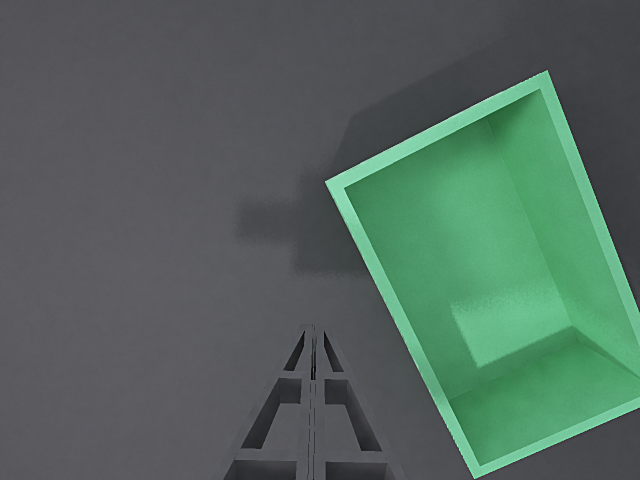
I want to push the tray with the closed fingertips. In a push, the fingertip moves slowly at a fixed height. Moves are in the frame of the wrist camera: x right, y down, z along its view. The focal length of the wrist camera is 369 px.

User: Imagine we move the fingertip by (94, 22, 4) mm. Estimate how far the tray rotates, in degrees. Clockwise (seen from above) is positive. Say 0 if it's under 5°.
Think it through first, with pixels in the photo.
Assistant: The push goes from (314, 330) to (561, 385).
In the photo, it goes mostly right.
The center of mass is at (474, 273). Projected to the push's height, it's at (498, 288).
The push's line passes below the center of mass.
Pushing right, below the center of mass, turns it counterclockwise.
Answer: -33
